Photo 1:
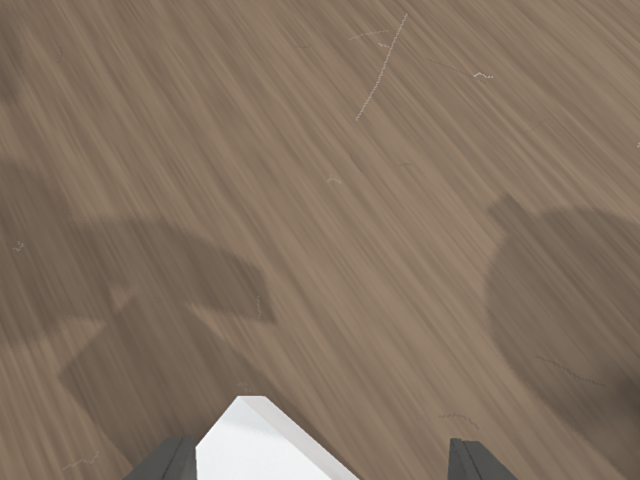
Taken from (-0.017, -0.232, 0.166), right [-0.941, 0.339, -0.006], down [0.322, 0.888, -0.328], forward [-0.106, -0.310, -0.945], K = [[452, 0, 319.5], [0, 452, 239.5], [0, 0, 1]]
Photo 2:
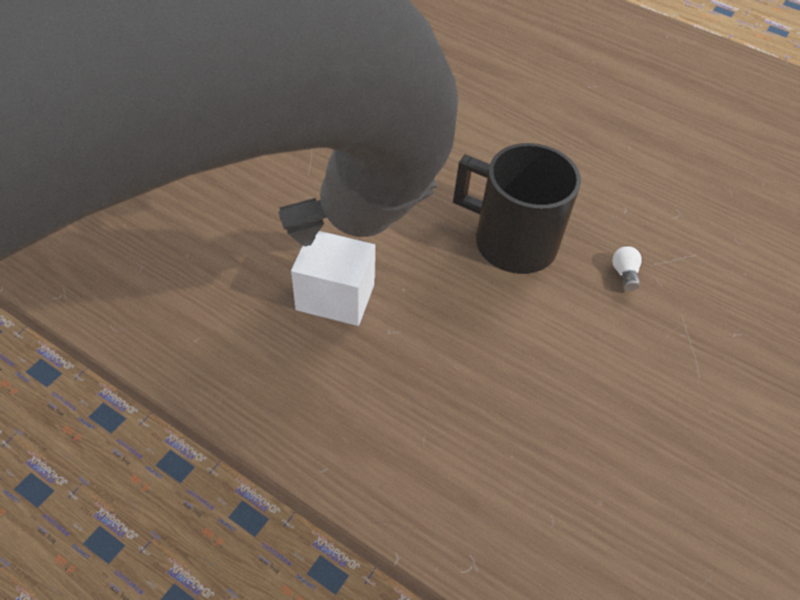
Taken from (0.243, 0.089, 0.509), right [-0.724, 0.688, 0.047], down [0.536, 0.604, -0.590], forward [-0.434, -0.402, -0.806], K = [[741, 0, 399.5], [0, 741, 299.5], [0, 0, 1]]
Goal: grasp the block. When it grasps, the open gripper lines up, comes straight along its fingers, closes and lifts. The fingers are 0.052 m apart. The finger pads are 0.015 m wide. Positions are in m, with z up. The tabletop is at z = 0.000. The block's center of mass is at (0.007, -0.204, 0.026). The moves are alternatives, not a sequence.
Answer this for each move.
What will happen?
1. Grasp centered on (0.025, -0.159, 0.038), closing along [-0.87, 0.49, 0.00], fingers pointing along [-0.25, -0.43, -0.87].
The fingers miss it, and close on air.
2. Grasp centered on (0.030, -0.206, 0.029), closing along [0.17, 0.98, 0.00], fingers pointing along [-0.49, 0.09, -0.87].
It slips out as the fingers close.
